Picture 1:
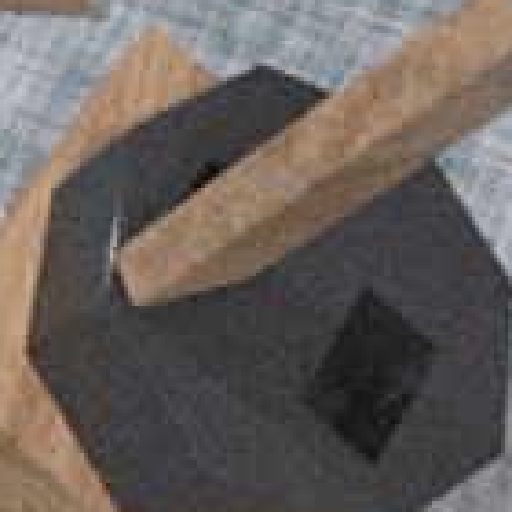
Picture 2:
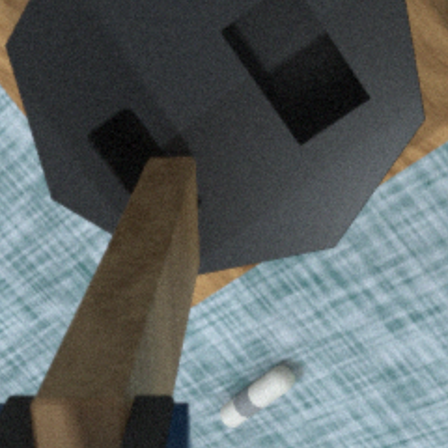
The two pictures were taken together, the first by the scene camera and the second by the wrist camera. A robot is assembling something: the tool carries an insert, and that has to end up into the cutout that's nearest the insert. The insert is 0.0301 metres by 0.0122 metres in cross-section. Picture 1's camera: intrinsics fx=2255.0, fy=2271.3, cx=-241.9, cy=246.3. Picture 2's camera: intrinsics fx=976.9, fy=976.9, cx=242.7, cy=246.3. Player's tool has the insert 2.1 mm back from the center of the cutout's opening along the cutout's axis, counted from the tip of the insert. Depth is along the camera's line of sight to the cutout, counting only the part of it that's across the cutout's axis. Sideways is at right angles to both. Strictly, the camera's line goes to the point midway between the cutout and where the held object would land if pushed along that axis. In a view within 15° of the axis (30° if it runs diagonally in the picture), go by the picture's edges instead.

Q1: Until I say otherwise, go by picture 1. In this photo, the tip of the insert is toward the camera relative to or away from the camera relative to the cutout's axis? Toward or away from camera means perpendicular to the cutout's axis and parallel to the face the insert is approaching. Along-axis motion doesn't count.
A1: toward
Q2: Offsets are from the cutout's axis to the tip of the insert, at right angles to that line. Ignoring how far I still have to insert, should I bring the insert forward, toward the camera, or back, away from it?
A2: I should bring it back.
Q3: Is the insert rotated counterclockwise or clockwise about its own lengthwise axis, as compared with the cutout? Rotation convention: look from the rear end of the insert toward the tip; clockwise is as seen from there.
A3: clockwise
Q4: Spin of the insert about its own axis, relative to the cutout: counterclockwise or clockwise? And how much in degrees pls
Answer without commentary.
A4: clockwise, 34 degrees
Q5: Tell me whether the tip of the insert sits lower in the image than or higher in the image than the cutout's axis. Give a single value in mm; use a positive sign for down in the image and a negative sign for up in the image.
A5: 3.9
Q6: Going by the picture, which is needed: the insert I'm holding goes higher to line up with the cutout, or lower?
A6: higher
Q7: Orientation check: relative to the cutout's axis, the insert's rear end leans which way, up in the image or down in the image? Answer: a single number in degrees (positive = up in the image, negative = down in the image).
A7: 0
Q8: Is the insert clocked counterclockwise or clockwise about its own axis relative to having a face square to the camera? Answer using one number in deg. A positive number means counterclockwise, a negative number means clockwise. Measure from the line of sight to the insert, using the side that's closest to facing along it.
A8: -16
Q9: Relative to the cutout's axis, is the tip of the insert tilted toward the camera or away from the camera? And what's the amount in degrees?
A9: 0 degrees
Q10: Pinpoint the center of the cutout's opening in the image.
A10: [203, 227]
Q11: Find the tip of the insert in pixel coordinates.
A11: [180, 266]
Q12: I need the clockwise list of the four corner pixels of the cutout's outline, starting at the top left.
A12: [212, 157], [260, 199], [194, 300], [145, 257]
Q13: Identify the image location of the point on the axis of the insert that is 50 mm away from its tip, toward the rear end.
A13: [321, 170]
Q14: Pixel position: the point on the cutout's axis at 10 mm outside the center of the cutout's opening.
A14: [230, 209]
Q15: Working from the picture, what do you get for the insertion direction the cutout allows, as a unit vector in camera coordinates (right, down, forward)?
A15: [-0.37, 0.36, 0.86]
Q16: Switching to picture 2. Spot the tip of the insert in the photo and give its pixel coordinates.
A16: [174, 213]
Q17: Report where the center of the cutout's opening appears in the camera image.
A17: [144, 170]
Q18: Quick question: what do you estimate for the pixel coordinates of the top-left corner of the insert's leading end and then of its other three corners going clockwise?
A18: [150, 159], [193, 158], [197, 265], [156, 265]
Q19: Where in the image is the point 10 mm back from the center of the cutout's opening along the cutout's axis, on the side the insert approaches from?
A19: [140, 180]
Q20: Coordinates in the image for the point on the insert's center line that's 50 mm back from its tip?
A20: [151, 284]
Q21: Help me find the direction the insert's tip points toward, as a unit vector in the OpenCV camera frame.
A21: [0.03, -0.33, 0.94]
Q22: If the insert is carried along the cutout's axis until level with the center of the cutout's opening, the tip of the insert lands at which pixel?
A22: [175, 210]
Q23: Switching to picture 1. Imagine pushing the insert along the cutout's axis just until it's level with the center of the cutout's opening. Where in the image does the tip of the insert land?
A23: [175, 270]
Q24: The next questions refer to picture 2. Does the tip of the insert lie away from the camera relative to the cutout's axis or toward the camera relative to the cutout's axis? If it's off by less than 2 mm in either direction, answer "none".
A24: away
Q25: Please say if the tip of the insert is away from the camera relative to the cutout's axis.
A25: yes
